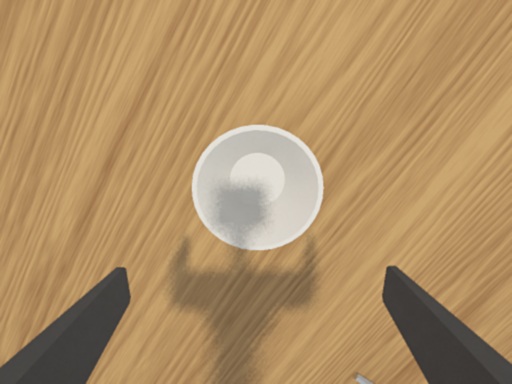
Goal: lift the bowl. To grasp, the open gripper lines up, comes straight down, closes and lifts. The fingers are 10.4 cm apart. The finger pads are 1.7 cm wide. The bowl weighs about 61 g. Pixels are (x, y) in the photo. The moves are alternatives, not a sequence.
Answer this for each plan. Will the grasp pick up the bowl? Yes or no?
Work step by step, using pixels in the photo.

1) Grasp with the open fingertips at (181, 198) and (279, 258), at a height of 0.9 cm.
Way in: clear.
The fingers overlap it by 2.7 cm from their tips.
They only catch its edge, so the first finger pushes it aside.
Answer: No

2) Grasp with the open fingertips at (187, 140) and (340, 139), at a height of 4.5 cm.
Way in: clear.
Between the pads: nothing. They close 0.8 cm short of it.
Answer: No
